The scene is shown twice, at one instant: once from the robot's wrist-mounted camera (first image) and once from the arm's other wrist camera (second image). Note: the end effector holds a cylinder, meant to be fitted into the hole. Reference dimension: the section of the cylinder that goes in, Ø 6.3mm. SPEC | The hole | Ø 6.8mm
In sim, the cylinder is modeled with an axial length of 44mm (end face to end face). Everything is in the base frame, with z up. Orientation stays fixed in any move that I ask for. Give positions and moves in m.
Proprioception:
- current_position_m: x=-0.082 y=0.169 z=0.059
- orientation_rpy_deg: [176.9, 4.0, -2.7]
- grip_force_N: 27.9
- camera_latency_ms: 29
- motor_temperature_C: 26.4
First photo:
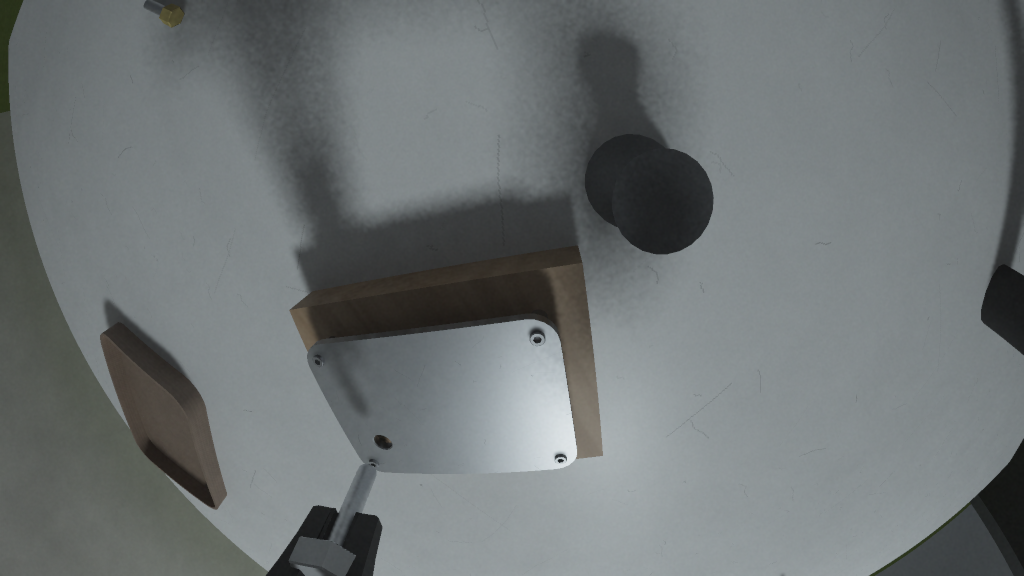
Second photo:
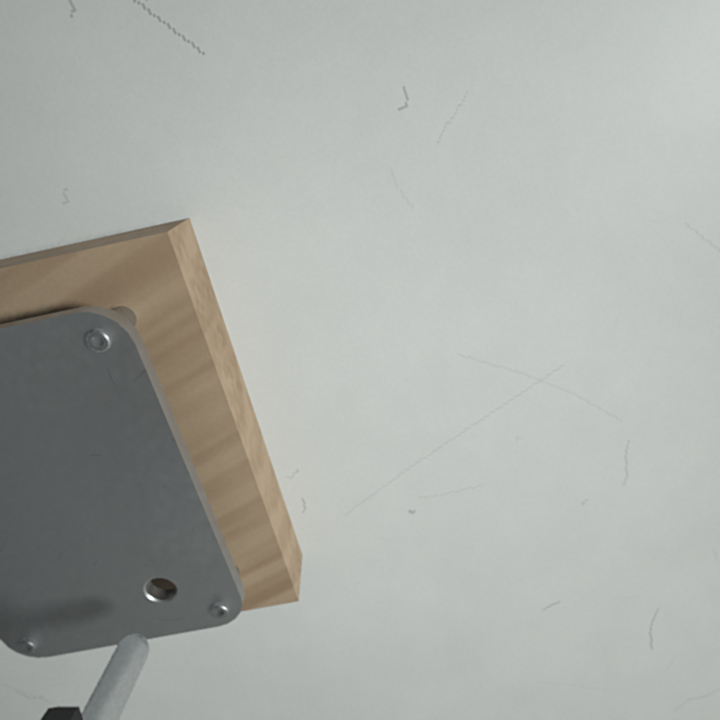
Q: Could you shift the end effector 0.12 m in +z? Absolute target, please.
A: x=-0.082 y=0.169 z=0.179
